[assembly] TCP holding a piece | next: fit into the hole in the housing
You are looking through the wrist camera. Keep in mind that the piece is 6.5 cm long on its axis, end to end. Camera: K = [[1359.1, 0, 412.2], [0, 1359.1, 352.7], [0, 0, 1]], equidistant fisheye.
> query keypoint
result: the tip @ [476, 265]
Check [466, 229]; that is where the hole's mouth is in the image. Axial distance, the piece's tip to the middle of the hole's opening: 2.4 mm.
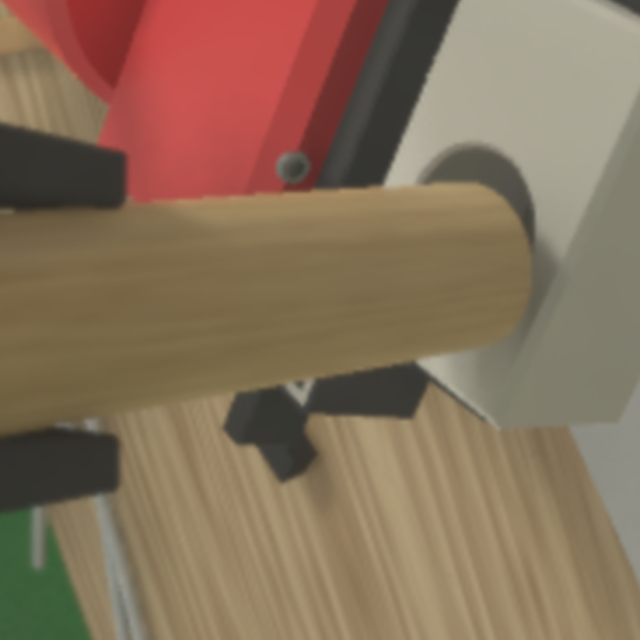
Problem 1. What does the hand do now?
Swing the piece's back end 7.7° toward the top of the picture, pivoting on its tip. Move the piece 4 mm toward the top of the picture and 4 mm to the far side. Then push it straight in.
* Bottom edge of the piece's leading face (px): [476, 335]
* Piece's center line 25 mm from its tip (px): [302, 285]
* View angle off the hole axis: 41.4°
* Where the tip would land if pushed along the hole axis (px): [490, 266]
